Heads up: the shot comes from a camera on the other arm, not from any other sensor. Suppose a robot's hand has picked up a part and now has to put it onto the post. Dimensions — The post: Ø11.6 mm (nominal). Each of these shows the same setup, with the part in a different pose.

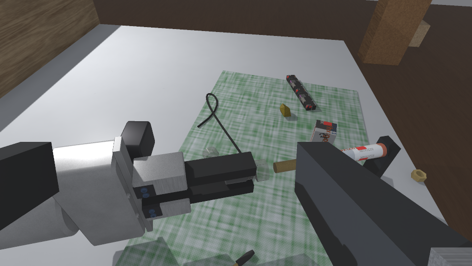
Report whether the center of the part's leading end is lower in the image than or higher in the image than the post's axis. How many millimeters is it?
0.0 mm

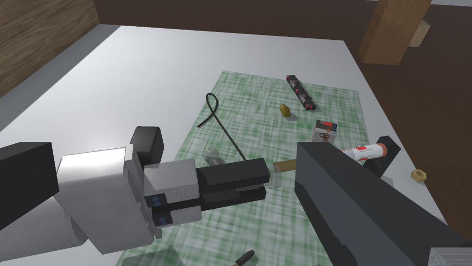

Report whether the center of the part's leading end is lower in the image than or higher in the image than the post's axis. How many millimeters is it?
9.1 mm lower

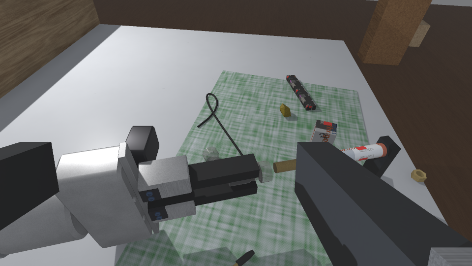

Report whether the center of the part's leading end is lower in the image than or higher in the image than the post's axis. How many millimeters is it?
1.9 mm lower
